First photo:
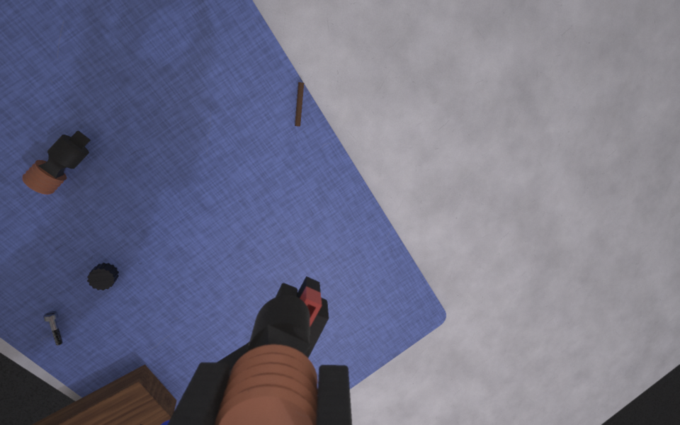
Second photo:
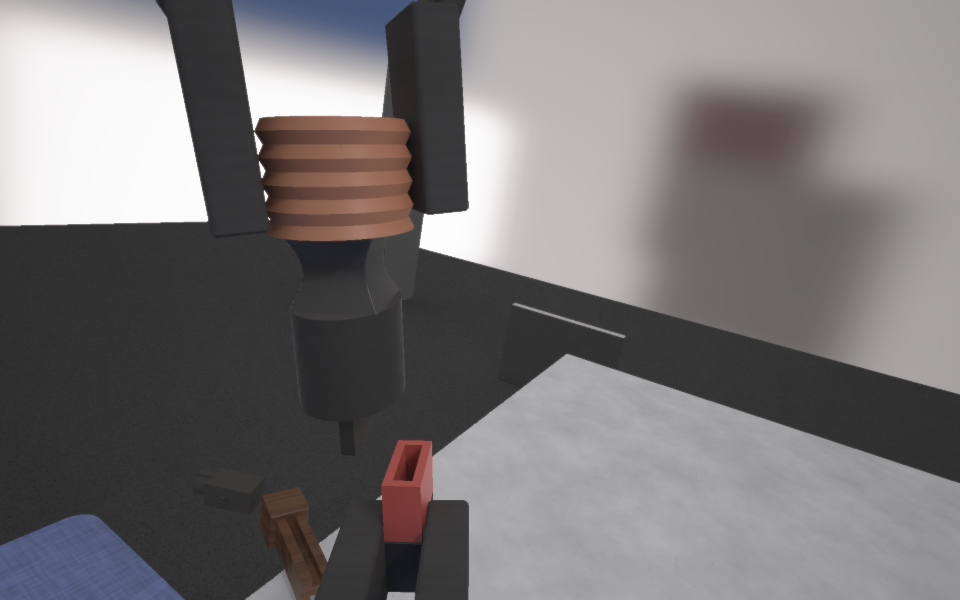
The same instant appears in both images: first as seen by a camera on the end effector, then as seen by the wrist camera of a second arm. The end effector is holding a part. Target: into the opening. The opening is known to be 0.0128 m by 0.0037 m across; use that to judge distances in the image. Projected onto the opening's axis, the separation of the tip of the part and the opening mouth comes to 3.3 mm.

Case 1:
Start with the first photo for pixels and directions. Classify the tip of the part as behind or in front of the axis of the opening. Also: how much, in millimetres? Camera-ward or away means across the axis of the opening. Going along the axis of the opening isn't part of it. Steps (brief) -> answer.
The first photo: leading end at (284, 307), opening at (305, 318)
The second photo: leading end at (358, 439), opening at (408, 461)
Let g be the gap along the axis, d the offset away from the first photo's camera, and s the offset to the right in the first photo
s ≈ -8.9 mm
In the first photo it looks -4.3 mm out along the axis: 0.49 g + 0.87 d + 0.05 s = -4.3
In the second photo it looks 5.0 mm out along the axis: 0.85 g - 0.51 d + 0.11 s = 5.0
Solving: g = 3.3 mm, d = -6.3 mm
Answer: in front, 6.3 mm
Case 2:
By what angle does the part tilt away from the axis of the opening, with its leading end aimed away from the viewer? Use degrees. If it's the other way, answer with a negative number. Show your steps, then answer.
Leading end at (284, 307)
50 mm back along its center line: (271, 401)
If it were straight, that would be at (273, 396)
The difference has a component of 4.9 px away from the viewer
At about 3.14 px/mm, that's 4.9 / 3.14 = 1.6 mm
Its rear end leans asin(1.6 / 50) = 2° that way, so its leading end points toward the viewer
Answer: -2
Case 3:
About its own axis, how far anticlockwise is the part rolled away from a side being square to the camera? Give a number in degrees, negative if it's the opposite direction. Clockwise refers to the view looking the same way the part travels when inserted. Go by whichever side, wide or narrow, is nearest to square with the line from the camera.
-21
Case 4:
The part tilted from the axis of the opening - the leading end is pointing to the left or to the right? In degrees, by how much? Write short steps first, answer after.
Leading end at (284, 307)
50 mm back along its center line: (271, 401)
If it were straight, that would be at (273, 396)
The difference has a component of 2.6 px to the left
At about 3.68 px/mm, that's 2.6 / 3.68 = 0.7 mm
Its rear end leans asin(0.7 / 50) = 1° that way, so its leading end points to the right
Answer: right, 1°
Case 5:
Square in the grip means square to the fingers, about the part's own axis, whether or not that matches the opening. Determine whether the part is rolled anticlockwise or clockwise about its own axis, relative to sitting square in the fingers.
clockwise
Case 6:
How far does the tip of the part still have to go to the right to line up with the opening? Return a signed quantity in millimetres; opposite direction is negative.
8.9
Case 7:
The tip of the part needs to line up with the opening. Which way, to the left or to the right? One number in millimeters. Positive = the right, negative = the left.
8.9
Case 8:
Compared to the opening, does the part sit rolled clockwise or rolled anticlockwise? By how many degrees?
clockwise, 3°
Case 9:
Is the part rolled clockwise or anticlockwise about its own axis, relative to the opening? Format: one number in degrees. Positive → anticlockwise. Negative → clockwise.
-3
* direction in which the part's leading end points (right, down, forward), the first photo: [-0.07, -0.25, 0.96]
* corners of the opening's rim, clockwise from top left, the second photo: (405, 444), (422, 445), (412, 480), (392, 480)
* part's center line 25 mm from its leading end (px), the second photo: (349, 323)
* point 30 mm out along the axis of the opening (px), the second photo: (403, 317)
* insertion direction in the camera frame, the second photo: [0.00, 0.97, 0.24]
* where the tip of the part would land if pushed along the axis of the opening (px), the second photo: (358, 454)
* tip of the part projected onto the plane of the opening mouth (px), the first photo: (284, 303)
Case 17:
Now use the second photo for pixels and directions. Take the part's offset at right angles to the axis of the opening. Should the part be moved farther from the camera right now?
No
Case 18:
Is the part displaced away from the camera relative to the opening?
Yes
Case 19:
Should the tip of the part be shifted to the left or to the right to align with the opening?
right
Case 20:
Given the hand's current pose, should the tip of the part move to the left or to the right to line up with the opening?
right
